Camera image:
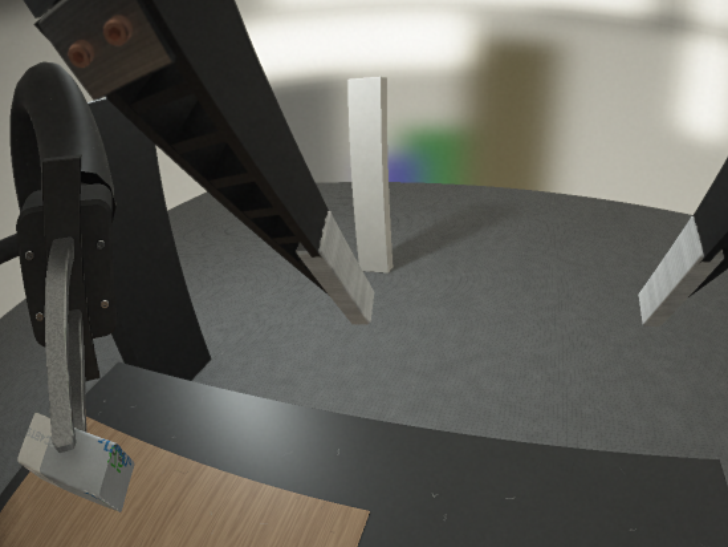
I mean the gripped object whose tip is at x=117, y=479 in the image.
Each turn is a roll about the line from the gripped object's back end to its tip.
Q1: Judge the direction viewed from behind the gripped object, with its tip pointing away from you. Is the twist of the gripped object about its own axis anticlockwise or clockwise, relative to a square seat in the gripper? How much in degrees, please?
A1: 17.8° clockwise
